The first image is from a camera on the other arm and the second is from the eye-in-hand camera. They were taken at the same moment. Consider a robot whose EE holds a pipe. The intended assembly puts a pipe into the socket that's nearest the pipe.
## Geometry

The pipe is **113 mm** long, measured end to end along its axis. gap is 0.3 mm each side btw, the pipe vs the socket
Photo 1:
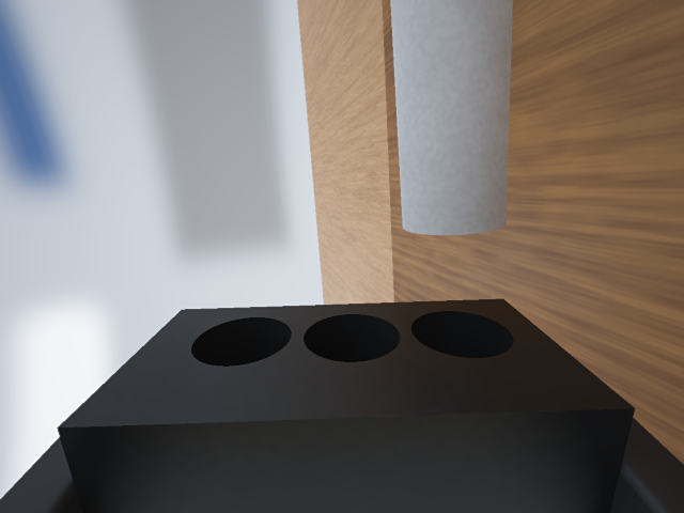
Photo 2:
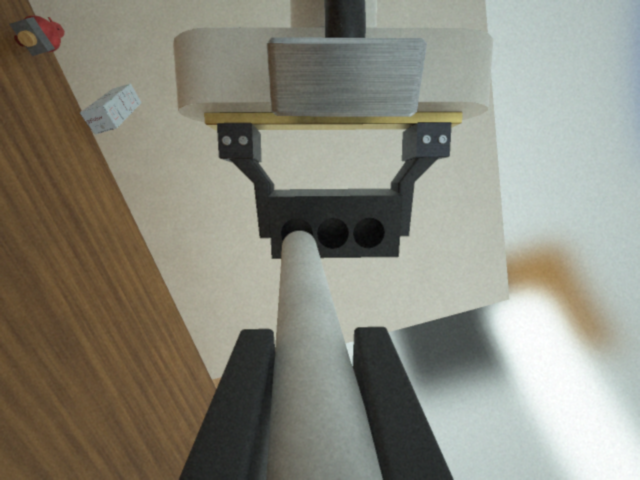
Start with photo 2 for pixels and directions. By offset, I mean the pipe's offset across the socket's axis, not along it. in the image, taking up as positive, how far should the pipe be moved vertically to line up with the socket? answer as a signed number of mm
+1.7 mm
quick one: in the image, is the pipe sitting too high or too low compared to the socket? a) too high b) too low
b
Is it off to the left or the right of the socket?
right
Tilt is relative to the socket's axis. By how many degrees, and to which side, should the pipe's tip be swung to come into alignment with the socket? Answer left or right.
4 degrees, right
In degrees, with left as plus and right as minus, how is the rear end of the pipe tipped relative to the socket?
-4°
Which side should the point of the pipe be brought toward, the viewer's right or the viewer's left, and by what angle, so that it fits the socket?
The viewer's right, 4°
